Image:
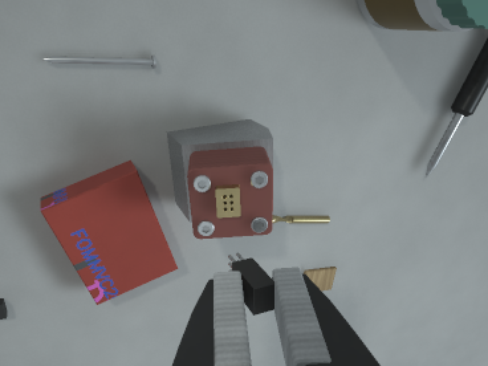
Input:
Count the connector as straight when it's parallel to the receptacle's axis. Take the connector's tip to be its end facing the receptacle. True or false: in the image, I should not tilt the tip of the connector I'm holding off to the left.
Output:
True
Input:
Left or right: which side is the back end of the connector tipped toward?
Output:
Right
